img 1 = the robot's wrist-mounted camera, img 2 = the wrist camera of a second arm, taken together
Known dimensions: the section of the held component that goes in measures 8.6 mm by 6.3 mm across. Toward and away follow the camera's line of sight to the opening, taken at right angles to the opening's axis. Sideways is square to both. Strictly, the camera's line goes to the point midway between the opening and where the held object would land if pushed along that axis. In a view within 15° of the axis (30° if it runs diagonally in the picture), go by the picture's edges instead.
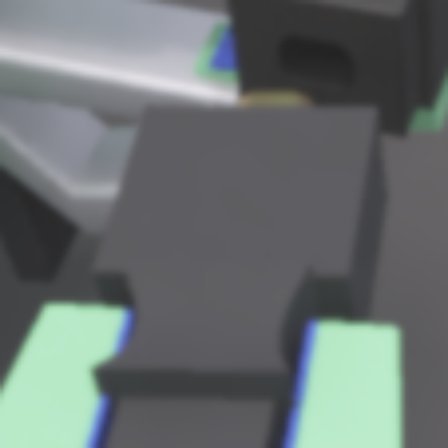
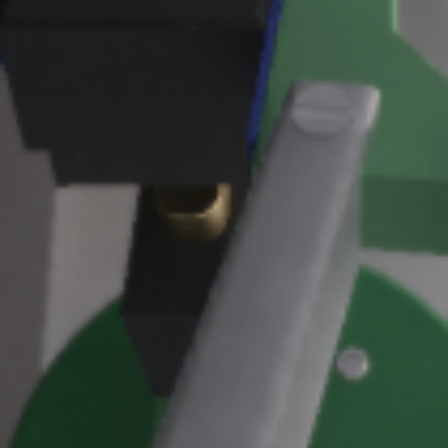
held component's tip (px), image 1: [278, 116]
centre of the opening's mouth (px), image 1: [316, 63]
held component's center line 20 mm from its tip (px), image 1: [248, 243]
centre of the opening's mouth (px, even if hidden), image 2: [167, 99]
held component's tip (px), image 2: [190, 176]
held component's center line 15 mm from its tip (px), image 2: [206, 239]
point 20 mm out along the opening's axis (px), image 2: [184, 222]
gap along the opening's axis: 11.1 mm
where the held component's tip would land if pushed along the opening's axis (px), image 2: [181, 105]
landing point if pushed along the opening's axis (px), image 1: [309, 53]

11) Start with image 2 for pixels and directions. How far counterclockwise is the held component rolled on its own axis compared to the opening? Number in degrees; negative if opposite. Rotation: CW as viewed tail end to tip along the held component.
4.1

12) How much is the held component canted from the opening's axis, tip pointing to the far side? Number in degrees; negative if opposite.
-9.4

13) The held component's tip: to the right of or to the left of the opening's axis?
right

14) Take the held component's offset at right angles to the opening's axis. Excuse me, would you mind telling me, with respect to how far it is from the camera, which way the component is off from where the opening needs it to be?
Too near the camera
